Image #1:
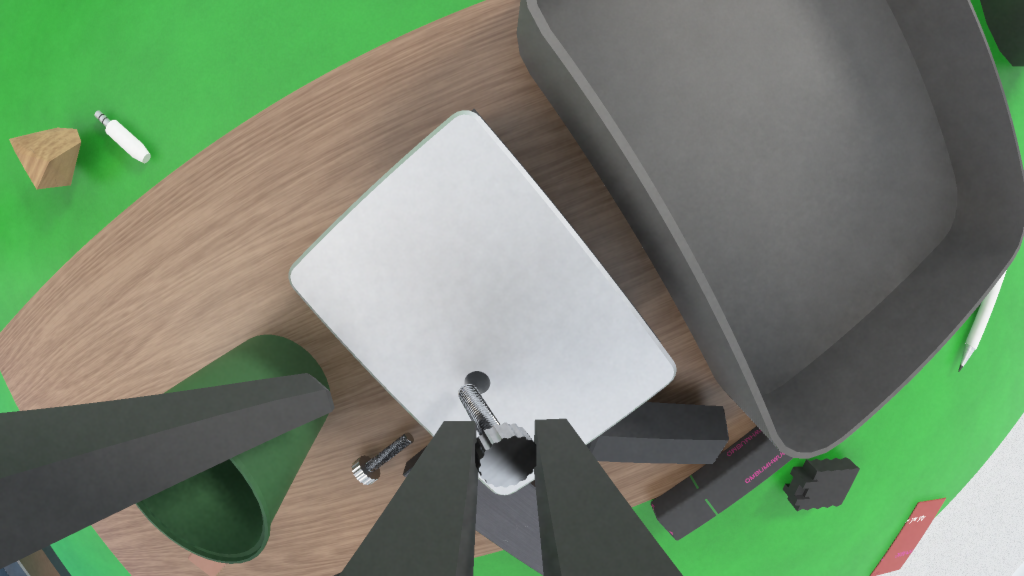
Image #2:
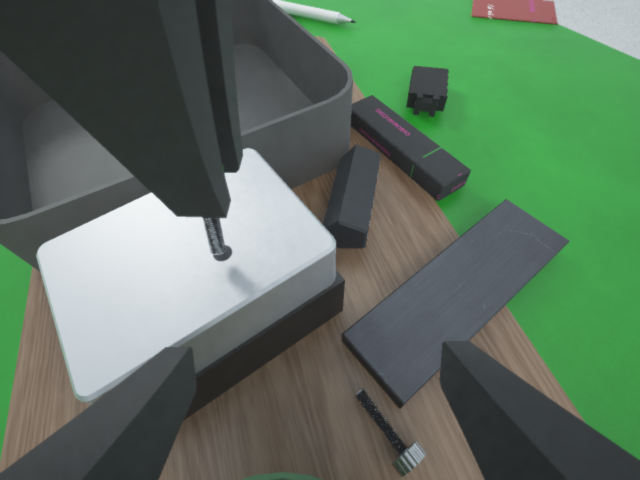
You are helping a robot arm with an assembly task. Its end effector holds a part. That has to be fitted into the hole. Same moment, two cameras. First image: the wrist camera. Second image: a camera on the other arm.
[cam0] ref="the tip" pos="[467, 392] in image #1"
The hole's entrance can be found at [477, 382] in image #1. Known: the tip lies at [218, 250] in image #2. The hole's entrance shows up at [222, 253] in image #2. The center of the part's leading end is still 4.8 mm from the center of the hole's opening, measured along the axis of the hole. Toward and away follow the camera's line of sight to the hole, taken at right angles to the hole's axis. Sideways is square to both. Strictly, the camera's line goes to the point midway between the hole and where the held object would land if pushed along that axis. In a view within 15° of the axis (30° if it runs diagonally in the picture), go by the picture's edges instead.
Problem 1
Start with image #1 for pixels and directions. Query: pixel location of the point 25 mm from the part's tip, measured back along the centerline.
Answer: [501, 448]
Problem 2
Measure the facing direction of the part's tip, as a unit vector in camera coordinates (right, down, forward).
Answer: [-0.33, -0.24, 0.91]
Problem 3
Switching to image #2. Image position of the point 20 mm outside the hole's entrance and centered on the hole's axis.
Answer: [204, 216]
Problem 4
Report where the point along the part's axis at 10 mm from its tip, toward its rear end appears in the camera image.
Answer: [212, 224]
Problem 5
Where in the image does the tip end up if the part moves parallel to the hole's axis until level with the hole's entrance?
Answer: [222, 258]
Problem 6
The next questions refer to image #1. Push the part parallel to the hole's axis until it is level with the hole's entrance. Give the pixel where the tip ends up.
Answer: [468, 383]
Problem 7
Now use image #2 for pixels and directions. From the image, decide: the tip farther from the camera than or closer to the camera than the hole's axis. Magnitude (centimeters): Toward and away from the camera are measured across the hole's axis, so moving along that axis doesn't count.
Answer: Closer, 0.2 cm
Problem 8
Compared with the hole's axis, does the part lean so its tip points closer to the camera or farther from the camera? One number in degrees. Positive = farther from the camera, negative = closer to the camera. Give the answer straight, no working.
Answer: -15
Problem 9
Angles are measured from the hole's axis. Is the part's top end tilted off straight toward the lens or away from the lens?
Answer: Away from the lens, 15 degrees.
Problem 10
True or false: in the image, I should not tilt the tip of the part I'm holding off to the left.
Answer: True
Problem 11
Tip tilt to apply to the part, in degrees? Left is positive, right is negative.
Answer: -11°
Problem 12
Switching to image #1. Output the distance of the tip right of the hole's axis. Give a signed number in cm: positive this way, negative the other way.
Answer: -0.2
